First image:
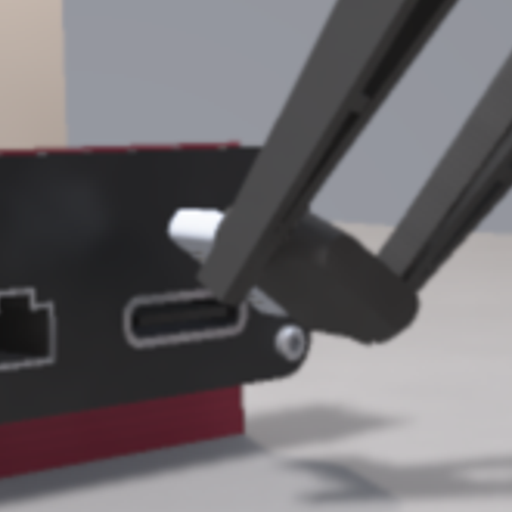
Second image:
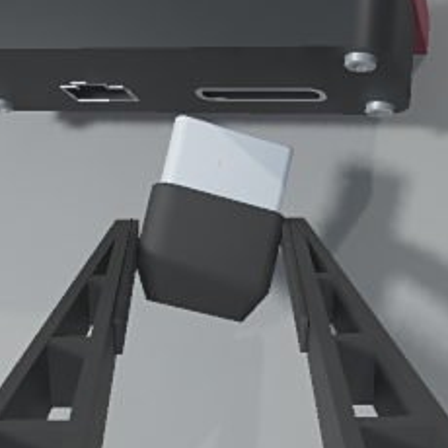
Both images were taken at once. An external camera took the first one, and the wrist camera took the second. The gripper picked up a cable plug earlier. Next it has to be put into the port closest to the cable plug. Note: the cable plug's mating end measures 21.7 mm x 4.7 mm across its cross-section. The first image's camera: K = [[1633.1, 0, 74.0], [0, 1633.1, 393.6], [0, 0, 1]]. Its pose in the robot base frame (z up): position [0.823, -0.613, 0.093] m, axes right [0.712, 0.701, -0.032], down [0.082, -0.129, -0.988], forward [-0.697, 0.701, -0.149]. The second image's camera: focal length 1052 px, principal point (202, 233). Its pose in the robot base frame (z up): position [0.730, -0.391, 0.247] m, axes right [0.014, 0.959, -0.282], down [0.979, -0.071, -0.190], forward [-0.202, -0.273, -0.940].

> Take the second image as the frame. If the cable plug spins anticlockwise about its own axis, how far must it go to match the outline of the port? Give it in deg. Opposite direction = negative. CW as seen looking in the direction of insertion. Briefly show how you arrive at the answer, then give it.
Across its leading end, its midline runs from (177, 116) to (291, 149)
Matched to the port, that would run from (178, 123) to (295, 143)
So it's rolled about 36° clockwise
Answer: 36

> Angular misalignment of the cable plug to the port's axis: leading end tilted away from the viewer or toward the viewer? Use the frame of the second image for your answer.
Toward

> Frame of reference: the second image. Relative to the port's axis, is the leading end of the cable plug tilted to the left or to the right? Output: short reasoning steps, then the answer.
Leading end at (235, 133)
30 mm back along its center line: (196, 301)
If it were straight, that would be at (219, 304)
The difference has a component of 22.9 px to the left
At about 5.86 px/mm, that's 22.9 / 5.86 = 3.9 mm
Its back end leans asin(3.9 / 30) = 7° that way, so its leading end points to the right
Answer: Right

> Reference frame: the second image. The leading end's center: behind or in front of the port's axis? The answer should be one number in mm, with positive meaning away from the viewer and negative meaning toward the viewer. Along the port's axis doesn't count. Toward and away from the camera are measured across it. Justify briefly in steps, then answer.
The second image: leading end at (235, 133), port at (260, 94)
The first image: leading end at (224, 262), port at (187, 316)
Let g be the gap along the axis, d the offset away from the second image's camera, and s the offset to the right in the second image
s ≈ -3.7 mm
In the second image it looks 7.0 mm out along the axis: 0.95 g + 0.3 d = 7.0
In the first image it looks -8.1 mm across the axis (down is positive): 0.99 d + 0.12 s = -8.1
Solving: g = 9.8 mm, d = -7.7 mm
Answer: -7.7

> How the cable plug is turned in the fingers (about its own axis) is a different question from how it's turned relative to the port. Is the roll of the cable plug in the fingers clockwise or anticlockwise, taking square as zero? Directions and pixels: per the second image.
Clockwise

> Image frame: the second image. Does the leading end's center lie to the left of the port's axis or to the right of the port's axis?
Left
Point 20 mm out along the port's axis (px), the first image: (285, 324)
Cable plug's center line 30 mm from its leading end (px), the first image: (364, 281)
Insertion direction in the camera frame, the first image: [-0.63, -0.10, 0.77]
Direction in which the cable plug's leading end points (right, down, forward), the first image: [-0.51, -0.15, 0.85]
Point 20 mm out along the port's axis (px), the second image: (250, 201)
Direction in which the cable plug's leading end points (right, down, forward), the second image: [0.22, -0.97, 0.09]
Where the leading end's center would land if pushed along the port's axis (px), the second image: (240, 79)
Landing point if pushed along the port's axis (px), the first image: (178, 259)

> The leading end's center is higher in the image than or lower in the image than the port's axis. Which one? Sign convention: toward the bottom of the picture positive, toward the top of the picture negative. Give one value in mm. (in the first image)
-8.1

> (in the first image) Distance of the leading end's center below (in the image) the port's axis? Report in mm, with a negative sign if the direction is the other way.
-8.1
